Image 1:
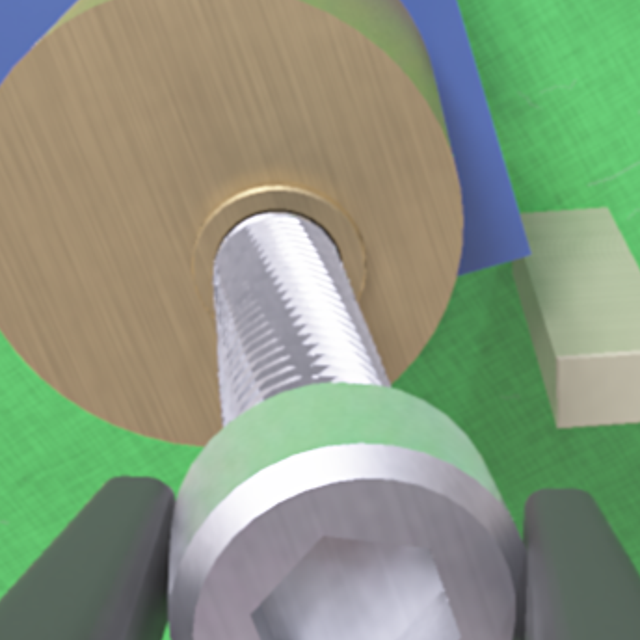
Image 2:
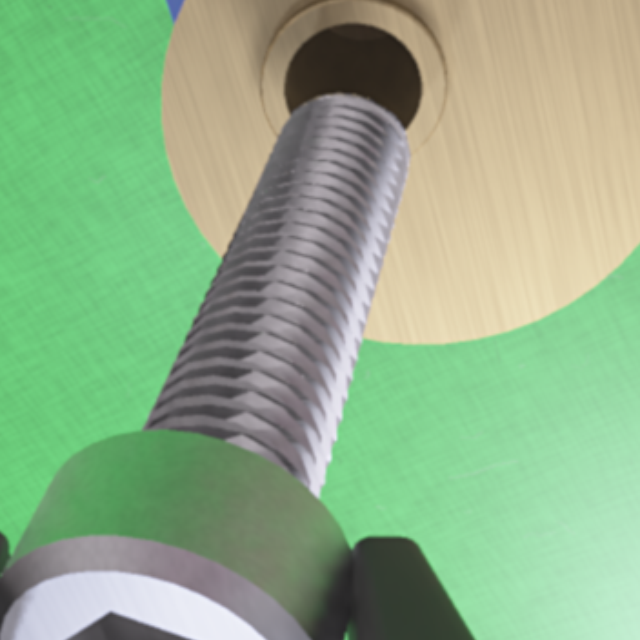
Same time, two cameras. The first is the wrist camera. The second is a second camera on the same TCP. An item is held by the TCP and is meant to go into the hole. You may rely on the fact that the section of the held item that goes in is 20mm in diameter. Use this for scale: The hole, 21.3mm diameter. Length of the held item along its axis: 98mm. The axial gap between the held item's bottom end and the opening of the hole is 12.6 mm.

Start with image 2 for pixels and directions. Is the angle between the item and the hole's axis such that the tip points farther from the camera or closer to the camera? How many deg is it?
6° closer
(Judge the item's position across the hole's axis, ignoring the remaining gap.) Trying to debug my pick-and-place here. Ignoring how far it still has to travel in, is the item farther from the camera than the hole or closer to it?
Farther
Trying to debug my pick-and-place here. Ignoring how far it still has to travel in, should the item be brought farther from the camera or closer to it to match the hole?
Closer
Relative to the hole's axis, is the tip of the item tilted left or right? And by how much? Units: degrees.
7° right
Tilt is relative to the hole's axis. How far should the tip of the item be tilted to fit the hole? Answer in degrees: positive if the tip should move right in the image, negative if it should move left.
-7°
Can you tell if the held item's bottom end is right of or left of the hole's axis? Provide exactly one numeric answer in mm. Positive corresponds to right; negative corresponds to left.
-0.1
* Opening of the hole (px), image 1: [278, 269]
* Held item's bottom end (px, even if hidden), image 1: [276, 271]
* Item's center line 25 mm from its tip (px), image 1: [288, 326]
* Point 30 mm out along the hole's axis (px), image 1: [267, 352]
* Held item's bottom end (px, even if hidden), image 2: [345, 151]
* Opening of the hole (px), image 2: [352, 89]
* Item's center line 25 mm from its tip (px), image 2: [312, 240]
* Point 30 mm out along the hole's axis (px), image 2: [343, 167]
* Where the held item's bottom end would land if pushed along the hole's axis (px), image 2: [348, 120]
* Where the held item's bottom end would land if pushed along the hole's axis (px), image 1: [280, 241]
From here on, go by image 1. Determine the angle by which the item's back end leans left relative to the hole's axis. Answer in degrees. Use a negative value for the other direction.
-6
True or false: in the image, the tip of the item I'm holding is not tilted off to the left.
False
